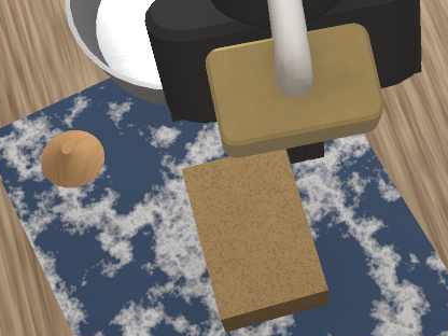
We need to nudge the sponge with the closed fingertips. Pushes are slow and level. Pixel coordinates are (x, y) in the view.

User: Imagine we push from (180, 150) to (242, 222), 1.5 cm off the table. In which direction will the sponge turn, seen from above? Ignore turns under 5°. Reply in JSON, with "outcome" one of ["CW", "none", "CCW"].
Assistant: {"outcome": "none"}
